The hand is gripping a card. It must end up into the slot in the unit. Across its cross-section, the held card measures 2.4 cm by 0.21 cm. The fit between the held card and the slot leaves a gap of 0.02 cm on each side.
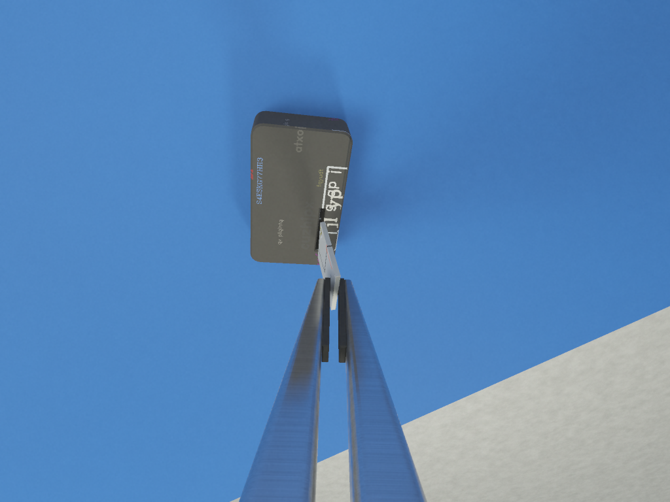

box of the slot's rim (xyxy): [315, 208, 325, 250]
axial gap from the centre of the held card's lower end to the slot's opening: 8.0 mm
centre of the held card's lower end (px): x=321, y=240
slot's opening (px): x=320, y=230

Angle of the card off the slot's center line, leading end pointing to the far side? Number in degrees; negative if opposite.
-12.8
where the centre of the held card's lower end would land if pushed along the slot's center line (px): x=320, y=230
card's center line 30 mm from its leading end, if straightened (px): x=325, y=281

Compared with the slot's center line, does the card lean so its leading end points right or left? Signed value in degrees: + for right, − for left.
-6.9

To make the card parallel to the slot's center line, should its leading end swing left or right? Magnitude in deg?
right, 6.9°

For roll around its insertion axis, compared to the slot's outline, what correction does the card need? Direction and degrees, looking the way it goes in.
Clockwise 4.4°

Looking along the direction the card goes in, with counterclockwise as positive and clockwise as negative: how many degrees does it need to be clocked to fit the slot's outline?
-4.4°
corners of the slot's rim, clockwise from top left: x=320, y=208, x=325, y=209, x=320, y=250, x=315, y=250
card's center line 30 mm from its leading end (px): x=334, y=290
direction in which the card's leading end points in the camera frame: [-0.22, -0.73, 0.64]
